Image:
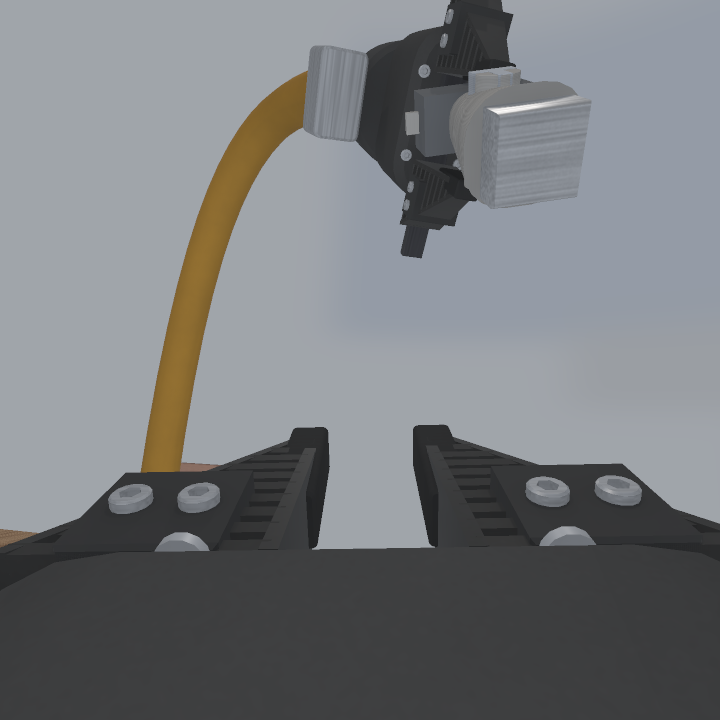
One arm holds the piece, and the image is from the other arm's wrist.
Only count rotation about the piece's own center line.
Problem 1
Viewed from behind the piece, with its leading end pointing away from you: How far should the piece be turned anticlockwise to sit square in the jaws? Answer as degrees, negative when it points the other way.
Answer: 17
